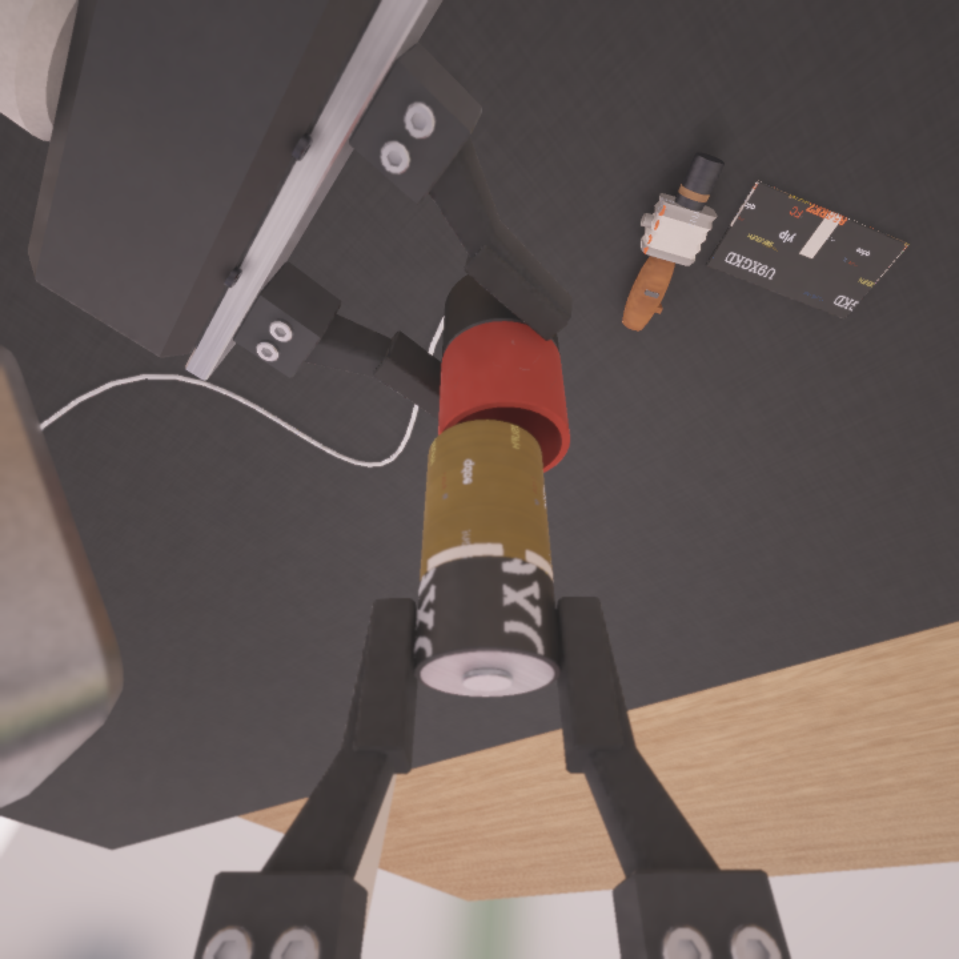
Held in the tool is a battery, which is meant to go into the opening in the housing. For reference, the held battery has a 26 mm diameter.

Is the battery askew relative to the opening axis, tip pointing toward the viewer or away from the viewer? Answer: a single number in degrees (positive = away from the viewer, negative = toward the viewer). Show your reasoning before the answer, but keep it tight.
If it were straight, the battery would be seen about 53° from end-on
It's seen about 50° from end-on
Its back end leans 53 - 50 = 3° toward the viewer, so its tip points away from the viewer
Answer: 3
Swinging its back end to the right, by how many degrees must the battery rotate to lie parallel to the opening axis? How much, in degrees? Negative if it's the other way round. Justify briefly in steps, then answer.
Tip at (484, 457)
50 mm back along its center line: (487, 676)
If it were straight, that would be at (487, 680)
The difference has a component of 0.2 px to the right
At about 5.63 px/mm, that's 0.2 / 5.63 = 0.0 mm
Its back end leans asin(0.0 / 50) = 0° that way
Answer: 0
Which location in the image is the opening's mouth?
(503, 446)
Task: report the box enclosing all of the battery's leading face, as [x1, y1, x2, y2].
[428, 418, 541, 491]
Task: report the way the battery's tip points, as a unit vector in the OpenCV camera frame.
[0.00, -0.79, 0.61]
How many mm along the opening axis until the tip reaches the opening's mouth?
3.2 mm
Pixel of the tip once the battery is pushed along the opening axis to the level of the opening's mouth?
(484, 446)
